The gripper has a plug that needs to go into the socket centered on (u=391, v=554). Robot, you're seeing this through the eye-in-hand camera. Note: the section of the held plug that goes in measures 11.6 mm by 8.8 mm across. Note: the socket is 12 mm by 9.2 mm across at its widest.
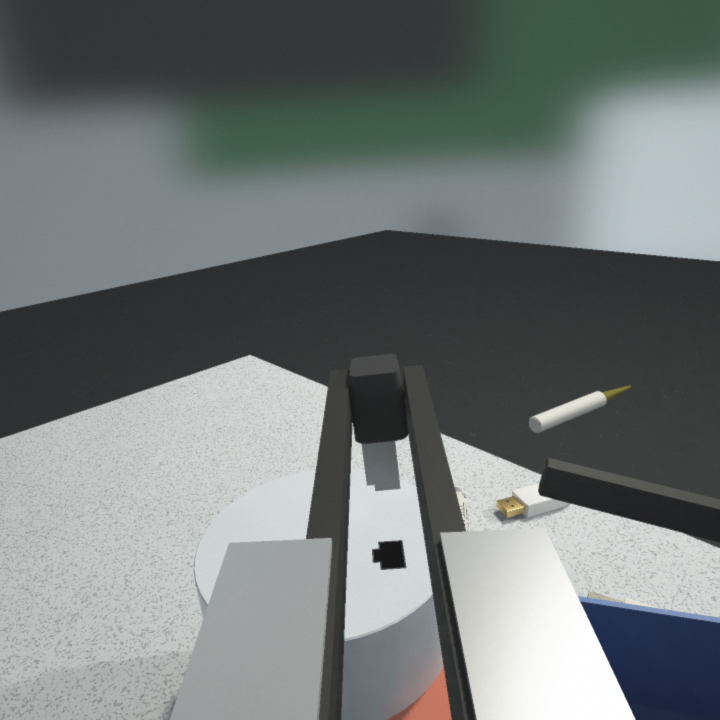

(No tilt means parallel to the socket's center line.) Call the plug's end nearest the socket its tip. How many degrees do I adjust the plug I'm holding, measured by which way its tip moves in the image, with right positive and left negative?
-3°
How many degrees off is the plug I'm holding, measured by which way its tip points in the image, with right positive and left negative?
3°
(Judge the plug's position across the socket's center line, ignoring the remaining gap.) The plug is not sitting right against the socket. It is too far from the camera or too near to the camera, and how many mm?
Too near to the camera, by 14.0 mm.
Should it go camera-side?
No.
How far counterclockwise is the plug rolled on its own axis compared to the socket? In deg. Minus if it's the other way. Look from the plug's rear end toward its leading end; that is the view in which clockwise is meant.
-2
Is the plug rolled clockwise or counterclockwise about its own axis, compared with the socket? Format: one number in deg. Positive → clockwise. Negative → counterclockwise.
2
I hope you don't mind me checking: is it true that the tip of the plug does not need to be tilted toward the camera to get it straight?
Yes
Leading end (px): (387, 479)
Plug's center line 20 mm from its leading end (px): (379, 411)
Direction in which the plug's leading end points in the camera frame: [0.12, 0.95, 0.29]
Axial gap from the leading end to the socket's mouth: 37.2 mm
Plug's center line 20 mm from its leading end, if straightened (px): (383, 413)
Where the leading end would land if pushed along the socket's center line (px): (392, 587)
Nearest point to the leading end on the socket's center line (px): (386, 452)
